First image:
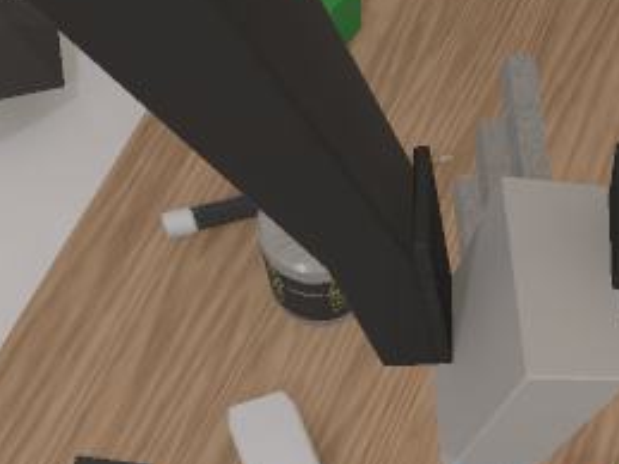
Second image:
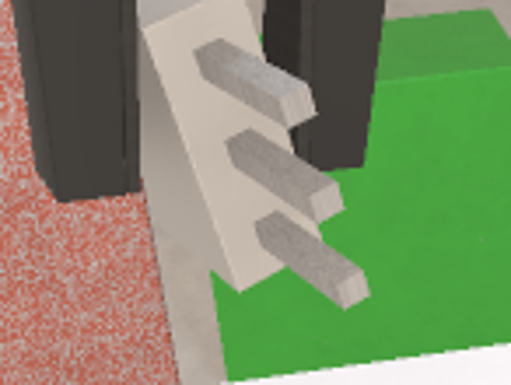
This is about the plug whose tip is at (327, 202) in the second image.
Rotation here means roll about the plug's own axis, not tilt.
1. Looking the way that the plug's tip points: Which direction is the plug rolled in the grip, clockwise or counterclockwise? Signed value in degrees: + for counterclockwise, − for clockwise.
-19.4
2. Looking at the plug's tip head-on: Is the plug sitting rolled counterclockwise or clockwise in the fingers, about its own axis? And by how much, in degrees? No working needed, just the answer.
19.4° counterclockwise
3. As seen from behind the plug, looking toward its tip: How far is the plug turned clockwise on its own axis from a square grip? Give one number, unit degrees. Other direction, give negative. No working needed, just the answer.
19.4
